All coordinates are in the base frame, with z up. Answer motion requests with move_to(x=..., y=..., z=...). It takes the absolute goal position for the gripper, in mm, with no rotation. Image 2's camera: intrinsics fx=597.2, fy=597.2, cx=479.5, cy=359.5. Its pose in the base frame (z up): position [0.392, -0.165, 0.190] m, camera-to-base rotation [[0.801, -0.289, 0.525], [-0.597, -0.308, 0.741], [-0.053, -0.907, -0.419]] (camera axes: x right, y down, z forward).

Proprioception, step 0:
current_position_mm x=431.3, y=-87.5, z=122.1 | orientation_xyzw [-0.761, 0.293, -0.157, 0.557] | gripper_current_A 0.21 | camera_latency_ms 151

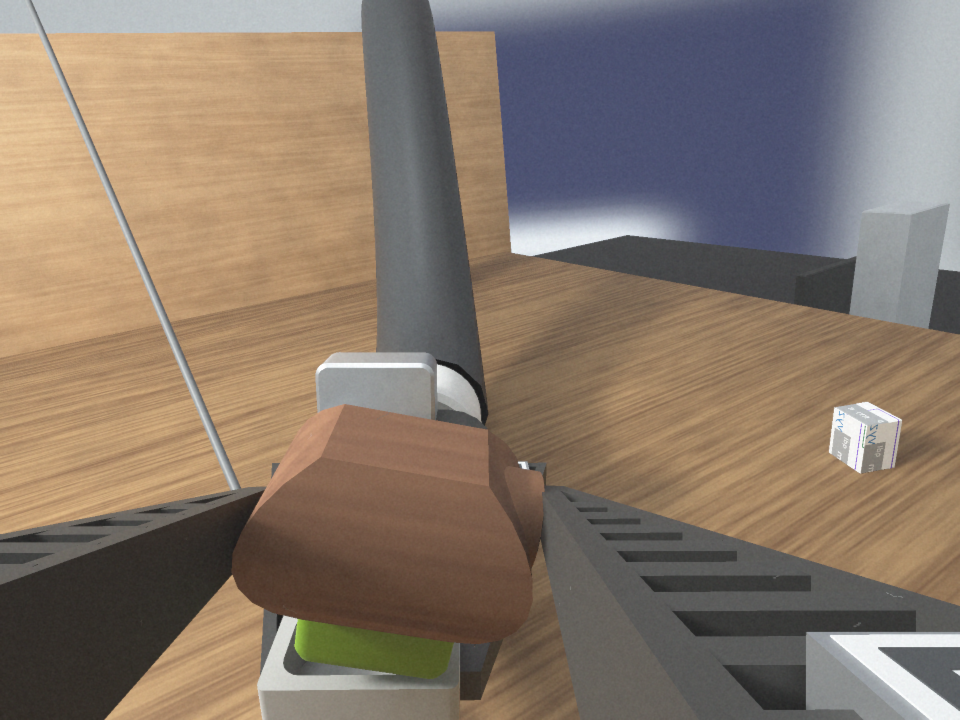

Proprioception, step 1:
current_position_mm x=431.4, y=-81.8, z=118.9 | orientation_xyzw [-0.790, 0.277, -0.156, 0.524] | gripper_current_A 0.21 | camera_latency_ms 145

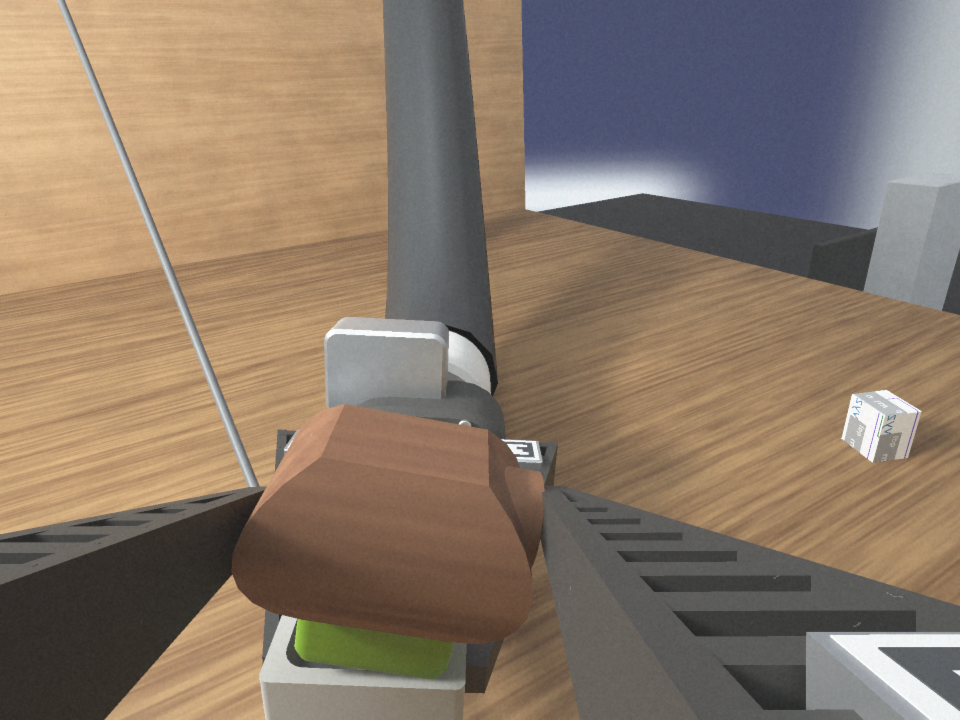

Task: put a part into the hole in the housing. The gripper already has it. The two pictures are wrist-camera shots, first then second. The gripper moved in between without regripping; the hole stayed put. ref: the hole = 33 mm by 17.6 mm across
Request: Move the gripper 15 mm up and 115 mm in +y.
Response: move_to(x=431.4, y=33.2, z=133.9)

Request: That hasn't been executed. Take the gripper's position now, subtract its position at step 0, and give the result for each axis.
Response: x=0.1, y=5.7, z=-3.2

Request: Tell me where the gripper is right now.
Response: x=431.4, y=-81.8, z=118.9

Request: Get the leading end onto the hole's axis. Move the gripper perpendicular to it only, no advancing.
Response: move_to(x=432.6, y=-78.0, z=119.0)
